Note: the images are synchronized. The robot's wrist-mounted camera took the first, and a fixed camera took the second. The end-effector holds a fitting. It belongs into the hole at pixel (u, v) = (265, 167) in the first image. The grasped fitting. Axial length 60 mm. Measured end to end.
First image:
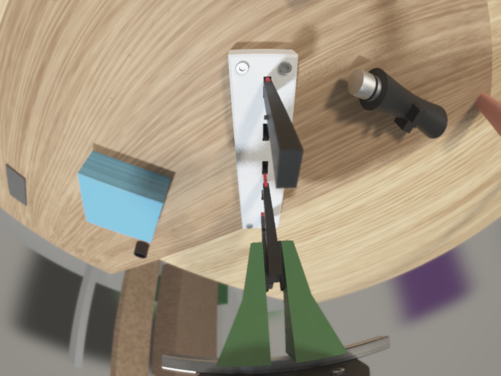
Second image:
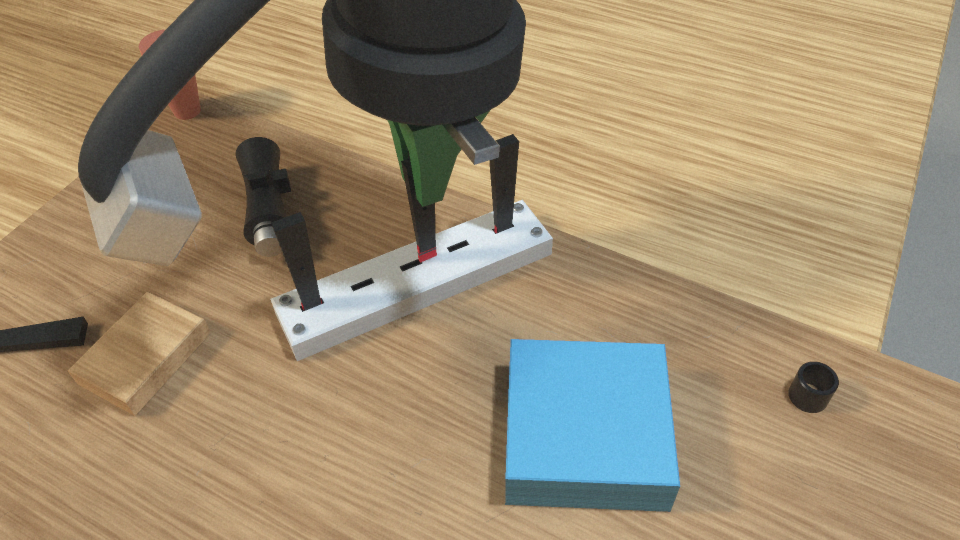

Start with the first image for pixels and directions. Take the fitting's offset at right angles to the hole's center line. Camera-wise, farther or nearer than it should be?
Farther

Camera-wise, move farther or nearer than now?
Nearer

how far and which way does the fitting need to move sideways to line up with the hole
1 mm right

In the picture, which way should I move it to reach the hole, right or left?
right

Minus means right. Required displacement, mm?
-1 mm
